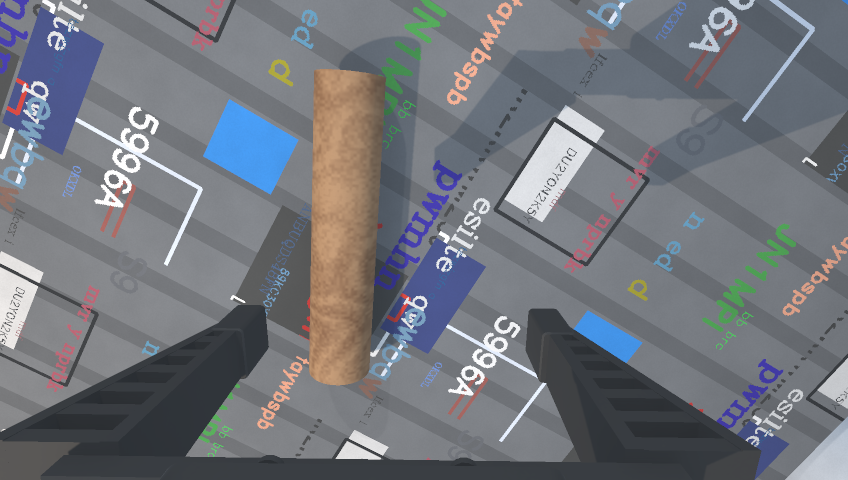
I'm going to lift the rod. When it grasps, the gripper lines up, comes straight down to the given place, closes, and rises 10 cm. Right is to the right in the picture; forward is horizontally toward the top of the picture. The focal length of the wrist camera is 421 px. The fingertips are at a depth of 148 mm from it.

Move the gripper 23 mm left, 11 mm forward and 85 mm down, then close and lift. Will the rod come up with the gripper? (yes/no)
yes

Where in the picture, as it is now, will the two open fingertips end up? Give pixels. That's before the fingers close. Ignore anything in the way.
(281, 238) and (450, 240)

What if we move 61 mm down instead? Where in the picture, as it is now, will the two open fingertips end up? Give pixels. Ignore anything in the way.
(313, 272) and (498, 274)

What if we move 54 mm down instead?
(309, 276) and (500, 278)

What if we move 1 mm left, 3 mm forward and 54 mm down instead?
(307, 270) and (499, 272)

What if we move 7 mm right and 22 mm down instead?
(303, 303) and (531, 306)
